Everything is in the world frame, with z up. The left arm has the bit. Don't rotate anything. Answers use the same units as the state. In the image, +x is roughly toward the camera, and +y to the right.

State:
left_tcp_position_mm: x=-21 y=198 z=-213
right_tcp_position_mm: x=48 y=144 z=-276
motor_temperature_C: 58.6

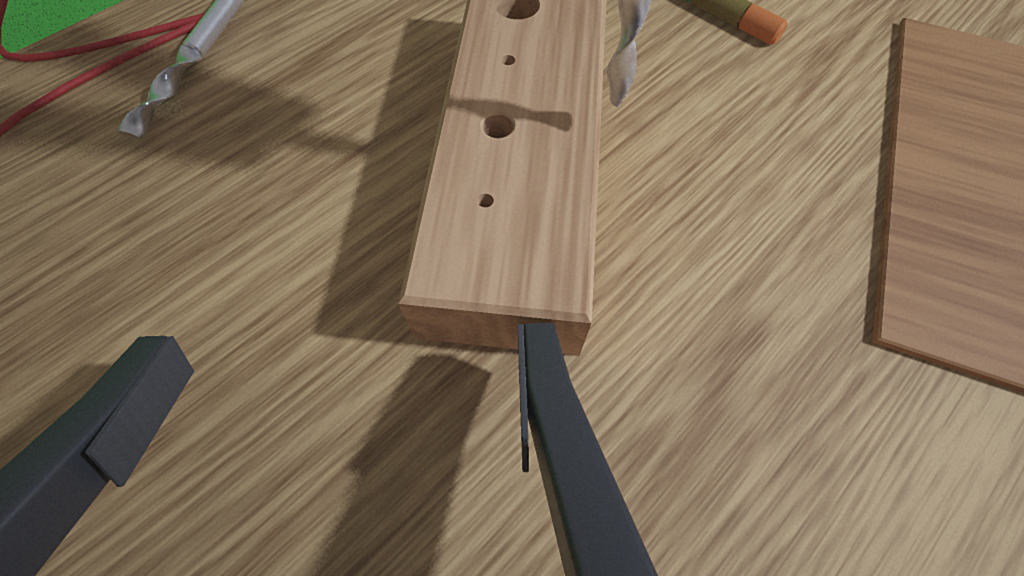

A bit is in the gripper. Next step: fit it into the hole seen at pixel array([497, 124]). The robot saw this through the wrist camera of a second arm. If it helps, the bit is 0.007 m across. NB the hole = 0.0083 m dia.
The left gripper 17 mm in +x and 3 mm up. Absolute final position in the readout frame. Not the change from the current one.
x=-4 y=198 z=-210

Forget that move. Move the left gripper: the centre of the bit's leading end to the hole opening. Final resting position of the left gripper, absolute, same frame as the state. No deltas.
x=-18 y=169 z=-223
